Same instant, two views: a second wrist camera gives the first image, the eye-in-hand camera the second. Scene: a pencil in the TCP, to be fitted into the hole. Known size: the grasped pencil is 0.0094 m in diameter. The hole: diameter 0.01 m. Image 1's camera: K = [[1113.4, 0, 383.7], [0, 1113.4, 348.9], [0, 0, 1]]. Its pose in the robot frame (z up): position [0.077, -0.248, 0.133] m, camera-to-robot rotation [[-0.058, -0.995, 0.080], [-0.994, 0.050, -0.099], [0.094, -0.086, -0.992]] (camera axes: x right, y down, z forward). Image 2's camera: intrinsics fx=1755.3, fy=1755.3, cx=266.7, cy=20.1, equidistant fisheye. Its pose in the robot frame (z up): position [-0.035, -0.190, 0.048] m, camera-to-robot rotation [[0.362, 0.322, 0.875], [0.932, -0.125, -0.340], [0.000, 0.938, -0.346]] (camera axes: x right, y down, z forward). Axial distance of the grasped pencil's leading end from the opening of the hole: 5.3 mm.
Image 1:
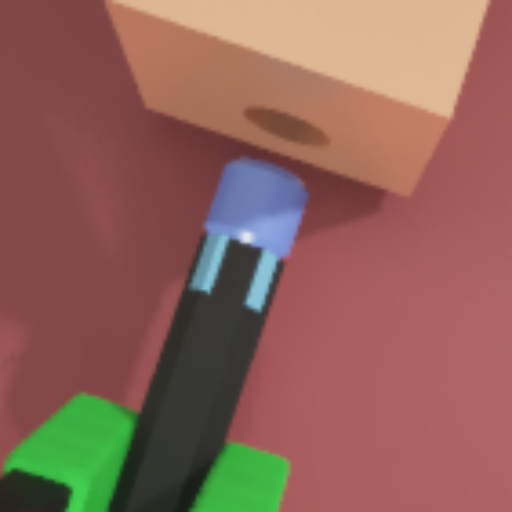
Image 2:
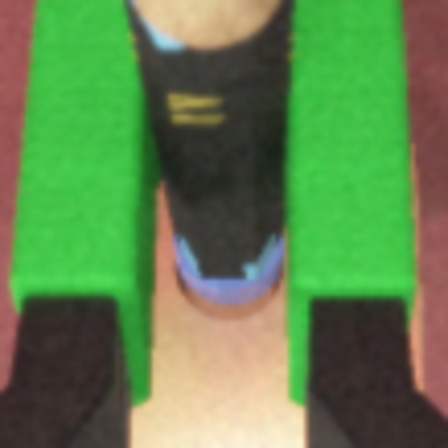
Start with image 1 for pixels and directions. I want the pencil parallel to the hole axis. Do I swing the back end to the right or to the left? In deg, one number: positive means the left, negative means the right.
0

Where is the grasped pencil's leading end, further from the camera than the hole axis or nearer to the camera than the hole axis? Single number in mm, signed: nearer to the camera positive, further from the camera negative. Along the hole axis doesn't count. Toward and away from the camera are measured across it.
0.0

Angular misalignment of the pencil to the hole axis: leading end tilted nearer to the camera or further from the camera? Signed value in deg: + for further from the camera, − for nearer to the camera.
0
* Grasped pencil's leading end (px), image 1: (270, 172)
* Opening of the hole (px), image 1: (287, 127)
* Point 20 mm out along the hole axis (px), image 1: (227, 302)
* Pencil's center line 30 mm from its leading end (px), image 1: (178, 439)
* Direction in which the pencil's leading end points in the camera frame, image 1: [0.31, -0.94, 0.11]
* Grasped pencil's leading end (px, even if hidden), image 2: (230, 255)
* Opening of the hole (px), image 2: (229, 267)
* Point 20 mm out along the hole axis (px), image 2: (224, 214)
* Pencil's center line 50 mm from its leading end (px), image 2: (215, 77)
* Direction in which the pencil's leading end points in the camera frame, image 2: [0.00, 0.35, 0.94]
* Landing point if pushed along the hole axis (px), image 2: (231, 267)
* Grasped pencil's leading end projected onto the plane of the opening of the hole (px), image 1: (285, 126)
